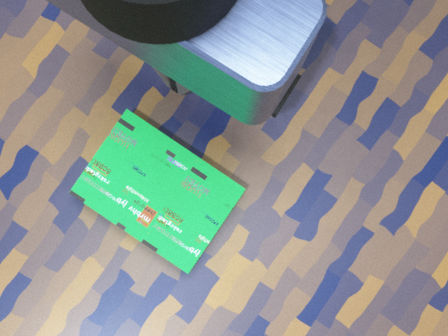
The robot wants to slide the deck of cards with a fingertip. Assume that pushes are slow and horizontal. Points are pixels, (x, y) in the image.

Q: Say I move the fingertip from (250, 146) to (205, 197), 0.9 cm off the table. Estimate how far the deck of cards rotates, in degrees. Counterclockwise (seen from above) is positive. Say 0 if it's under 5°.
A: -14
